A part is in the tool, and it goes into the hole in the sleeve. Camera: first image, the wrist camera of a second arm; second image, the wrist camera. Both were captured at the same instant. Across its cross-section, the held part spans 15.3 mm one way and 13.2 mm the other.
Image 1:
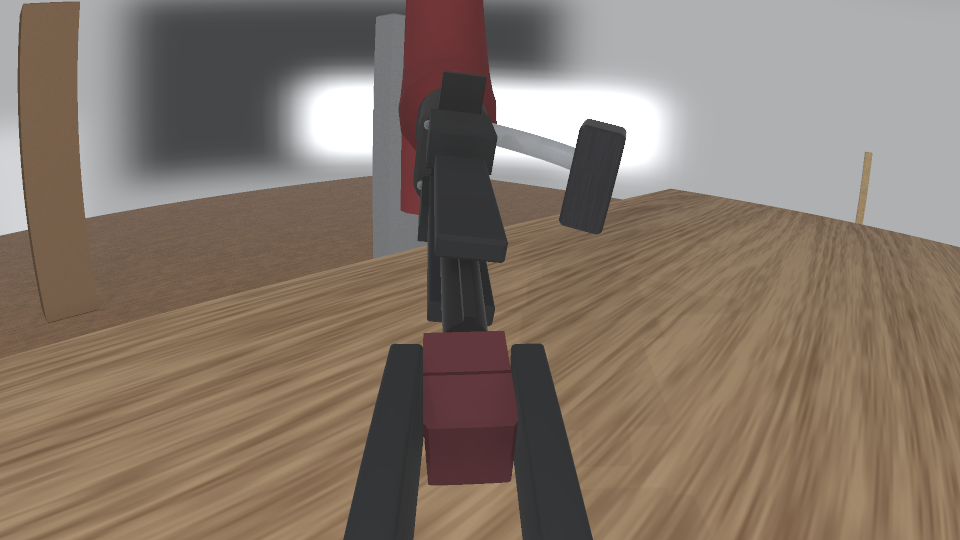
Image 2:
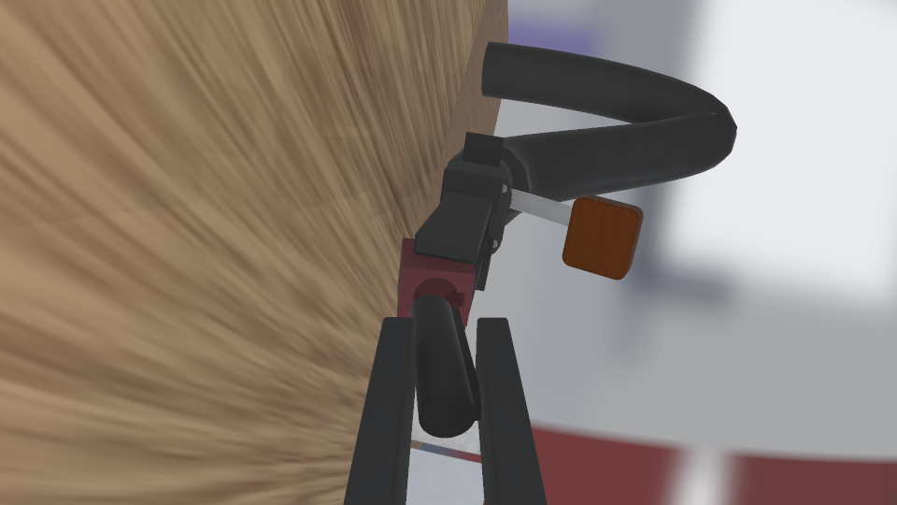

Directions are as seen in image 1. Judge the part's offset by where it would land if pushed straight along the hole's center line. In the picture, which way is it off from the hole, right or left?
right

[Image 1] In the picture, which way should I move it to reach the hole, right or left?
left

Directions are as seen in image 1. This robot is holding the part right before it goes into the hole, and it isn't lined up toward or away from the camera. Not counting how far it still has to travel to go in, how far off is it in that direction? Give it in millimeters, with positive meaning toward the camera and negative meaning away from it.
-2.7 mm
